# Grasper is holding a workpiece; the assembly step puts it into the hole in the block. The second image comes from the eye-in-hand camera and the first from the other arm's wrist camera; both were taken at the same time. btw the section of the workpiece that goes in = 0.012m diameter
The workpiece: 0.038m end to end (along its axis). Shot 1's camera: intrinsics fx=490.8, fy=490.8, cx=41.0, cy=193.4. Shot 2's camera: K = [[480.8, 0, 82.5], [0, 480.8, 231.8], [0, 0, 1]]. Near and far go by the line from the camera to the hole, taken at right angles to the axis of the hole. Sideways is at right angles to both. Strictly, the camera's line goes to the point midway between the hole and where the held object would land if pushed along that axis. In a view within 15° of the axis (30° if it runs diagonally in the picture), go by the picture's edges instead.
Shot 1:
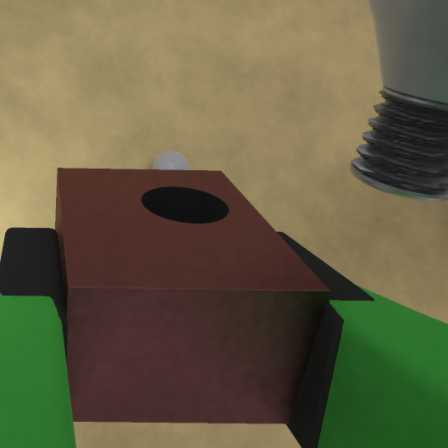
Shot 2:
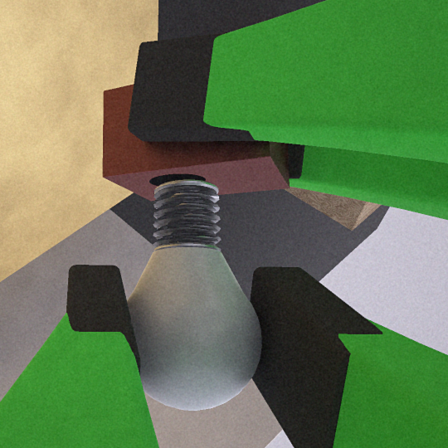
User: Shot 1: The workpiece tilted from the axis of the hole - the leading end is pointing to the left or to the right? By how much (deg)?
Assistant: left, 5 degrees
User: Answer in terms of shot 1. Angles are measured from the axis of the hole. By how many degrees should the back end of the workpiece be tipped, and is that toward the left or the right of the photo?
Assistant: 5°, toward the left.
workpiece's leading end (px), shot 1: (397, 183)
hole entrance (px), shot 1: (184, 203)
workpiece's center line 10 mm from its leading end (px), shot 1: (431, 109)
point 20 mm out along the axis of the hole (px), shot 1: (204, 74)
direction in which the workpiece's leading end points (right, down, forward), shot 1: [-0.10, 0.89, 0.44]
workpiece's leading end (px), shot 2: (185, 189)
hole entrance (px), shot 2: (177, 180)
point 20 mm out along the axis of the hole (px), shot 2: (177, 264)
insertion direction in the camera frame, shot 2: [0.02, -0.99, 0.14]
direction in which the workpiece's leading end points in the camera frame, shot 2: [0.04, -0.97, 0.22]
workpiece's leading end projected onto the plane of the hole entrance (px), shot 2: (185, 146)
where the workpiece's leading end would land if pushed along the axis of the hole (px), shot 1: (378, 237)
